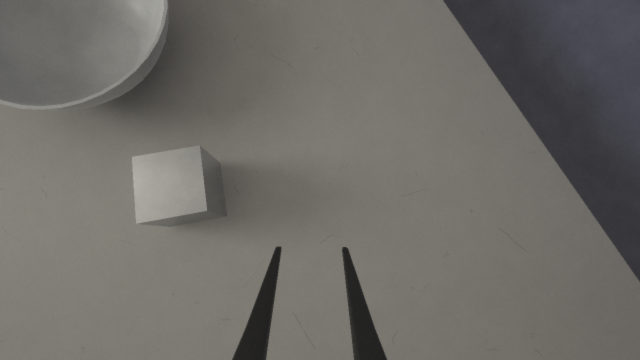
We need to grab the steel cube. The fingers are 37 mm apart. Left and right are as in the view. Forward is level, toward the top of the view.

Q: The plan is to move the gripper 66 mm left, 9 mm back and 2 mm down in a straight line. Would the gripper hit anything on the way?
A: No.
